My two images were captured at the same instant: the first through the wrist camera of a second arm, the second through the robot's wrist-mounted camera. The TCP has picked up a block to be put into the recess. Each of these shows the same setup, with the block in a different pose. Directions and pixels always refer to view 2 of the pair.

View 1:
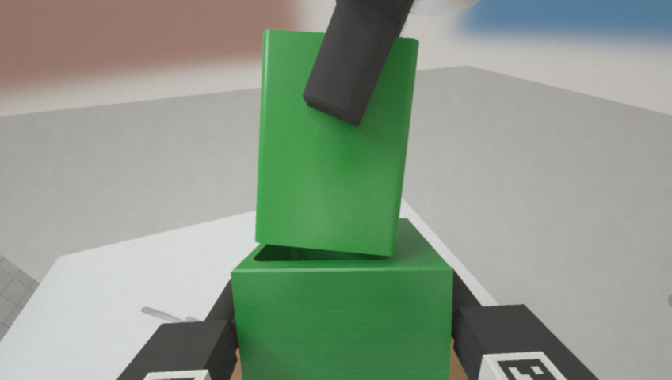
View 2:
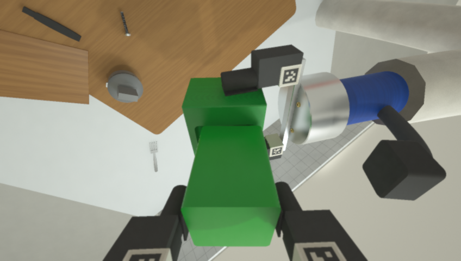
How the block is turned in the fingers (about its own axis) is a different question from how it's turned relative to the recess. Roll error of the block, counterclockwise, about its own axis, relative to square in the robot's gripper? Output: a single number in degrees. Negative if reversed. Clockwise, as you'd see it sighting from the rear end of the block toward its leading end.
0
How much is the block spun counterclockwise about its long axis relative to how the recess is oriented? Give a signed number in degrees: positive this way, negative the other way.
0
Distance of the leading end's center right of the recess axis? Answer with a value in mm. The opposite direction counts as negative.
5.6
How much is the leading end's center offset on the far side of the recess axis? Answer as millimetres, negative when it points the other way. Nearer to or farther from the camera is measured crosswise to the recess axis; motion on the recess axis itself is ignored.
-2.3

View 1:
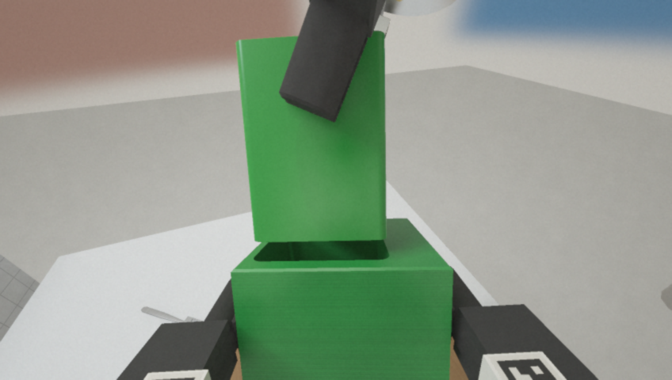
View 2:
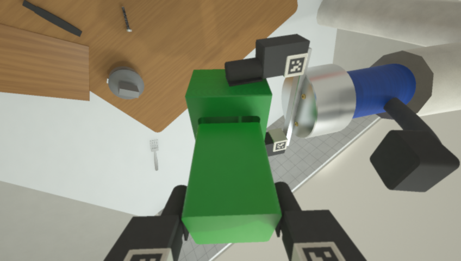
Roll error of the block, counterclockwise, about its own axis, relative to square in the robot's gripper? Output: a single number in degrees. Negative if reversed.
0
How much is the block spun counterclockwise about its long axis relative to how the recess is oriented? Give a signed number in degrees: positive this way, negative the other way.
0
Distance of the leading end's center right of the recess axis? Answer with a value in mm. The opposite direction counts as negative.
0.0
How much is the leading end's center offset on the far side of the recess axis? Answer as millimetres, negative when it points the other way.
0.0

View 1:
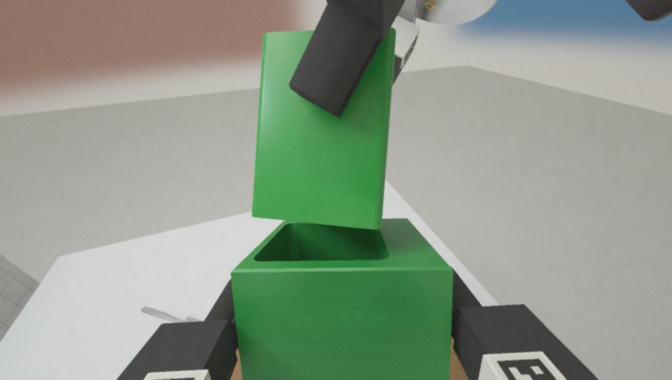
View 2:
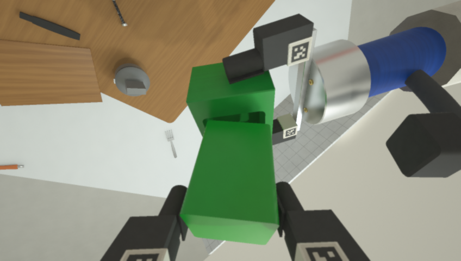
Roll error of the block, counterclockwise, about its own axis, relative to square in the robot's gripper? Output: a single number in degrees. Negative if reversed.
0
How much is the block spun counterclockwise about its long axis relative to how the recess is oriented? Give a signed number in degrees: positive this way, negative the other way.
-8
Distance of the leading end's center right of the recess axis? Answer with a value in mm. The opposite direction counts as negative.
0.4
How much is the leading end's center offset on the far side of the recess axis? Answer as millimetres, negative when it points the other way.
-0.9

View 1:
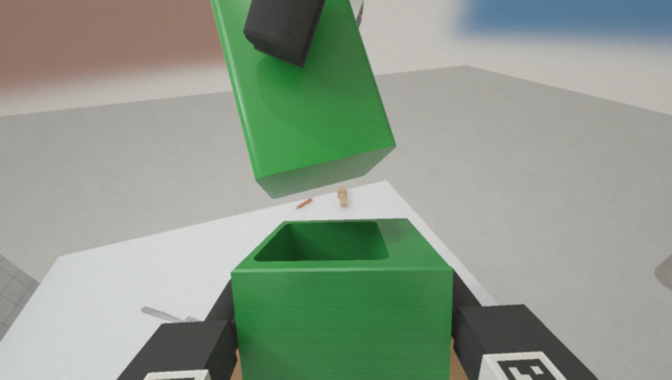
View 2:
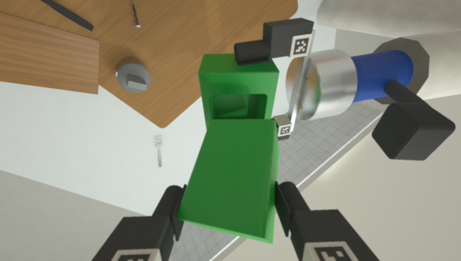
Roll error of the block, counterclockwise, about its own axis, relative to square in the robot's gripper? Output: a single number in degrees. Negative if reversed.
16
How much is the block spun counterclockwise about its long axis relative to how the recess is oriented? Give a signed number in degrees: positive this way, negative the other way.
14
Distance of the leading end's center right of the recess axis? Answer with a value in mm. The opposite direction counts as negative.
5.9
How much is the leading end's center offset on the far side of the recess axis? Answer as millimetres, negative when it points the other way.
-0.2
